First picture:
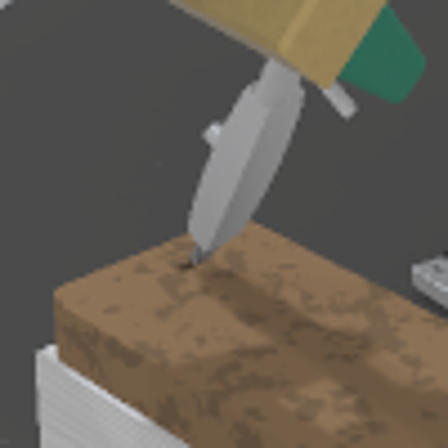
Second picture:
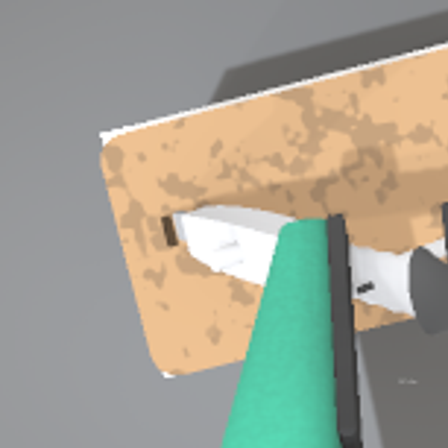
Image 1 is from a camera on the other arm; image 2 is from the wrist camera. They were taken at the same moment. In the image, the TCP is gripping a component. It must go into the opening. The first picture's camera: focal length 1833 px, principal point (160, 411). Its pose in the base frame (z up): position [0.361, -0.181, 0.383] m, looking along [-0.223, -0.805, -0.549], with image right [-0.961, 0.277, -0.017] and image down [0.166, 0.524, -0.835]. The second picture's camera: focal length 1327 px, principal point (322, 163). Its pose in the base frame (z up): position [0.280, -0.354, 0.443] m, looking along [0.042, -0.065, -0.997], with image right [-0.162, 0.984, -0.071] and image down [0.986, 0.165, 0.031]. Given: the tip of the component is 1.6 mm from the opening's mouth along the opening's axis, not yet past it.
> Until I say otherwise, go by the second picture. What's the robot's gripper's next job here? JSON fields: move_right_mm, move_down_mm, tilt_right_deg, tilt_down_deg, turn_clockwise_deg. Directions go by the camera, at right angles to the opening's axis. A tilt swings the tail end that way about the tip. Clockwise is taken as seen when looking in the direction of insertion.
{"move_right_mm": -1.5, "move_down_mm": 1.0, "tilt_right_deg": -34, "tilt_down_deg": -3, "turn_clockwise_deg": 0}
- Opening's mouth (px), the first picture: (190, 264)
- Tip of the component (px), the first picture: (202, 257)
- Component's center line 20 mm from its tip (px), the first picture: (237, 177)
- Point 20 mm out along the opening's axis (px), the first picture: (189, 124)
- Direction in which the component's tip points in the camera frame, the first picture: [-0.19, 0.40, 0.90]
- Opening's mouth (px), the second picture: (169, 231)
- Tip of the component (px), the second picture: (178, 224)
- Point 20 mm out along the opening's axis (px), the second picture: (138, 244)
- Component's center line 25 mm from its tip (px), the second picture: (266, 248)
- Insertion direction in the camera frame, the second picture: [0.07, -0.03, 1.00]
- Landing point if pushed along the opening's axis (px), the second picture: (180, 223)
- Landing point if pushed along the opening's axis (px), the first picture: (202, 268)

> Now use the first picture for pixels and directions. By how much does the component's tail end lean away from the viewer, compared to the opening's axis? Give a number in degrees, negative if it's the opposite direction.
-32.5
